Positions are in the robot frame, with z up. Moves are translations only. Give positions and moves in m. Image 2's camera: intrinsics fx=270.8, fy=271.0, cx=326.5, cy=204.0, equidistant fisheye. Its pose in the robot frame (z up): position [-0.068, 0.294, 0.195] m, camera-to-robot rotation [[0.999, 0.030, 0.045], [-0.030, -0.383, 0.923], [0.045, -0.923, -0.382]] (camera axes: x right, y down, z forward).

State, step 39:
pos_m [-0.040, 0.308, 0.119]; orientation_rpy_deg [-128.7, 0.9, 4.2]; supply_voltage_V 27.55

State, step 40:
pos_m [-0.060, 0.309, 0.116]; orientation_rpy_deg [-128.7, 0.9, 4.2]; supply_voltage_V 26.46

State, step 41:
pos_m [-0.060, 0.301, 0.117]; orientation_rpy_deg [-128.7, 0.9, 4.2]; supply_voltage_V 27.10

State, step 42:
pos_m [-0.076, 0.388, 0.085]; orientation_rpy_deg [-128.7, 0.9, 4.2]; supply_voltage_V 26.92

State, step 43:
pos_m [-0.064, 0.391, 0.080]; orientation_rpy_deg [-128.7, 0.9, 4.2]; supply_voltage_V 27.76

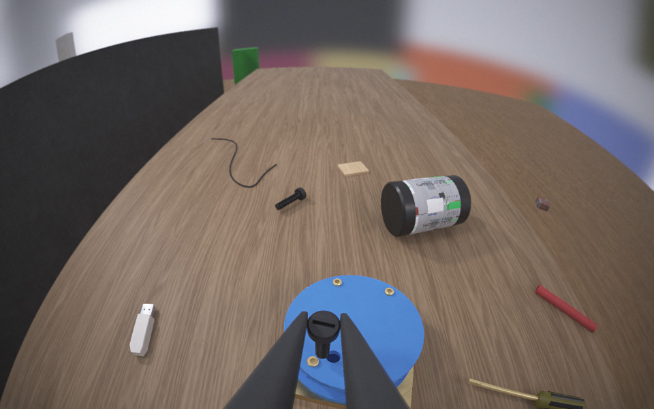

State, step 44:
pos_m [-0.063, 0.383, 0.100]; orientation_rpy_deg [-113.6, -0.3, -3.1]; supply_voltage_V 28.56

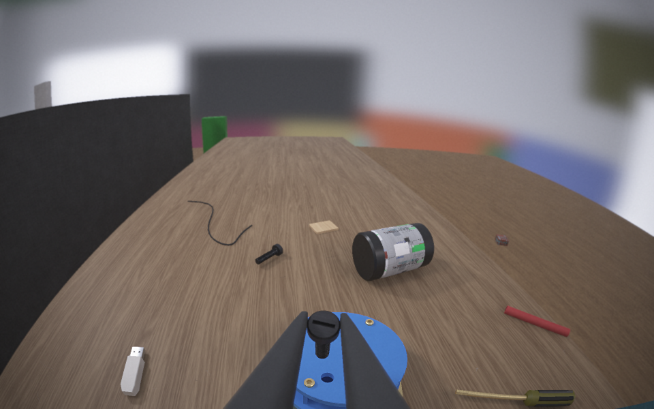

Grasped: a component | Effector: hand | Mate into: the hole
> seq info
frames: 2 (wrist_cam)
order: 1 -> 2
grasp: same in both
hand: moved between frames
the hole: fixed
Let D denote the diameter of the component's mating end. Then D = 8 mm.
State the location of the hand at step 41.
[-0.060, 0.301, 0.117]

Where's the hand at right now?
[-0.063, 0.383, 0.100]
